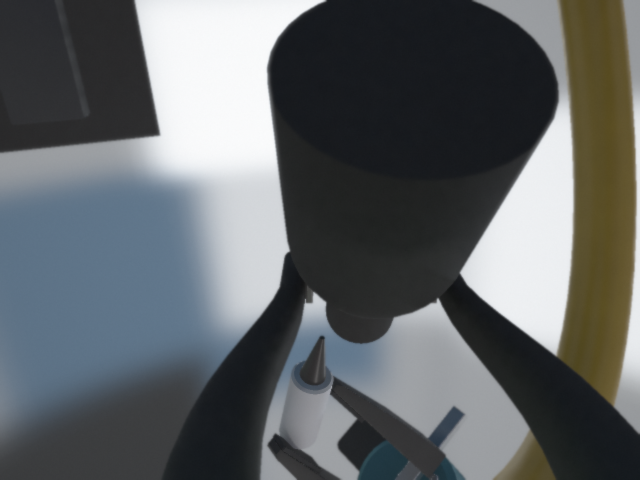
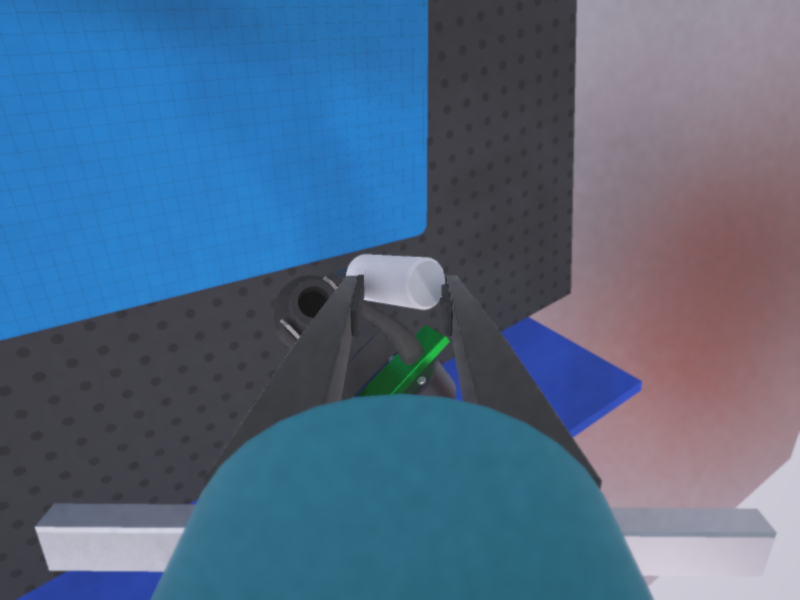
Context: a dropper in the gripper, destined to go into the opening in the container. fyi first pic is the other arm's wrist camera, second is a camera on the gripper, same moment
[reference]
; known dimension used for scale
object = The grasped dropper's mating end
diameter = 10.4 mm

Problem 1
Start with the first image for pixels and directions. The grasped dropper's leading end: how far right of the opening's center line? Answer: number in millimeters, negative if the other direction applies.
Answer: -11.5
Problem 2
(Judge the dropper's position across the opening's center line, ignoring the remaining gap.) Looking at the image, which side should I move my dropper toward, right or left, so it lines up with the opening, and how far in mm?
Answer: Right, 11.5 mm
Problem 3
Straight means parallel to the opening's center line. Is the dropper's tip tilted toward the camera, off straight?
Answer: No.
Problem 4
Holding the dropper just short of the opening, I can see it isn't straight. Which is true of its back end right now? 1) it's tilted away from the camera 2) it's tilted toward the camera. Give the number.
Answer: 2
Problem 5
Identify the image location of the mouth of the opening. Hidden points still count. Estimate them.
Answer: [359, 311]
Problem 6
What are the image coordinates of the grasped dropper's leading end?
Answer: [322, 337]
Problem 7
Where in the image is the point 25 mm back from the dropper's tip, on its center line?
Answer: [310, 383]
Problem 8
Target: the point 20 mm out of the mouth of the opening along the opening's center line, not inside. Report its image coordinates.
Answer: [355, 332]
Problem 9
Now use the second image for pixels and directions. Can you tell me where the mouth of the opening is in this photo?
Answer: [314, 301]
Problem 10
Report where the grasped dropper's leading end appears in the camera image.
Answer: [336, 273]
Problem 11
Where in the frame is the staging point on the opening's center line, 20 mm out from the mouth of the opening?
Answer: [315, 296]
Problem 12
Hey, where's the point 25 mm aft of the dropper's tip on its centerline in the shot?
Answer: [371, 277]
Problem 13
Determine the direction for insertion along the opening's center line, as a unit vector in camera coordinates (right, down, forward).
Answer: [-0.17, 0.11, 0.98]
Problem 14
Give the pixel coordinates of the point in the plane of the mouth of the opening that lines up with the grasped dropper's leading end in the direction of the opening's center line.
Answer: [331, 283]
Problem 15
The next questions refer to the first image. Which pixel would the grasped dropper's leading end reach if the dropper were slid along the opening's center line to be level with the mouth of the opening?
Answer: [322, 309]
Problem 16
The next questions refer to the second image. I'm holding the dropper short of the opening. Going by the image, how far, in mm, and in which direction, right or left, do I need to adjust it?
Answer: 7.7 mm, left
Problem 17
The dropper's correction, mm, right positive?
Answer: -7.7 mm
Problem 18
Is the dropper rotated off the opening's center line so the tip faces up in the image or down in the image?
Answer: Up
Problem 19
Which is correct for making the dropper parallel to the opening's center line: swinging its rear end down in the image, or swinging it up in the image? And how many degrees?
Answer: 11 degrees up
